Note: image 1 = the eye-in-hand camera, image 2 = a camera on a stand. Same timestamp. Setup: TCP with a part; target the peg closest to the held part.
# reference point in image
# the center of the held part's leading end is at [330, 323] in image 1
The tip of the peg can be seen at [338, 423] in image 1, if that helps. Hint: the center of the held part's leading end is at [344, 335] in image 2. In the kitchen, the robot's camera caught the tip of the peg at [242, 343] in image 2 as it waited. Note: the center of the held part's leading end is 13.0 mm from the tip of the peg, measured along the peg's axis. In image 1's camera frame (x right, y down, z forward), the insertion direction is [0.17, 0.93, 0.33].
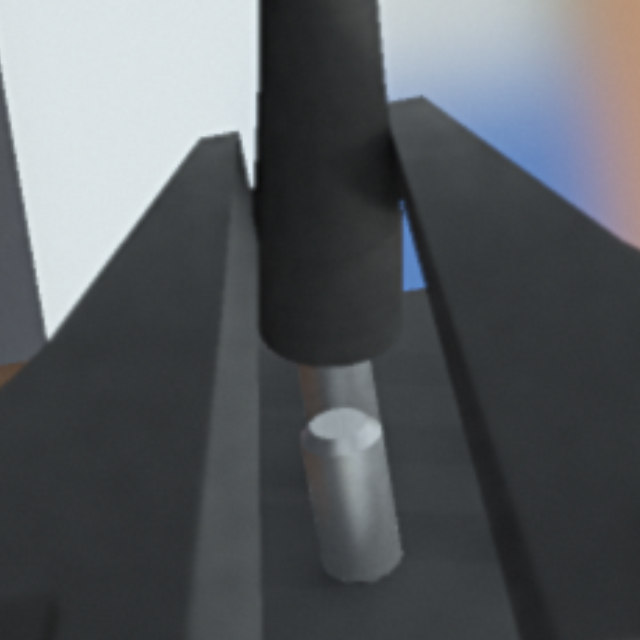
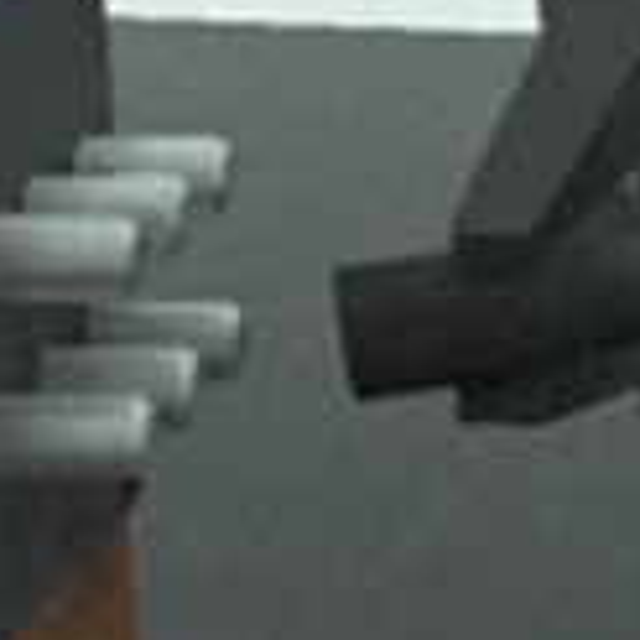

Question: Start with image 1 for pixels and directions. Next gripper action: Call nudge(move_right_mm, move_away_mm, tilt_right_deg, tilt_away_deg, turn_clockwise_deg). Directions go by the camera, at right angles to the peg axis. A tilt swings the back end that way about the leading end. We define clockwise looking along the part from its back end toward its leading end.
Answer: nudge(-1.0, 0.1, -6, 11, 0)
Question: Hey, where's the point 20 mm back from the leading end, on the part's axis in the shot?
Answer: [324, 175]
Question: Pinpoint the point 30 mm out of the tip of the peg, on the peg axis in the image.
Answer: [298, 189]
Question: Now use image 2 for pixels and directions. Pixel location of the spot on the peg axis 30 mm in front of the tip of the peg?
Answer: [481, 343]
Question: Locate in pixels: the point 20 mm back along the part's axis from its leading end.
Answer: [506, 310]
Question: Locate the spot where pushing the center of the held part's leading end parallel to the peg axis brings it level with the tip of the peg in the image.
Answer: [241, 334]
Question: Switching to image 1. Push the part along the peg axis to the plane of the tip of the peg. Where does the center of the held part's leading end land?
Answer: [347, 421]
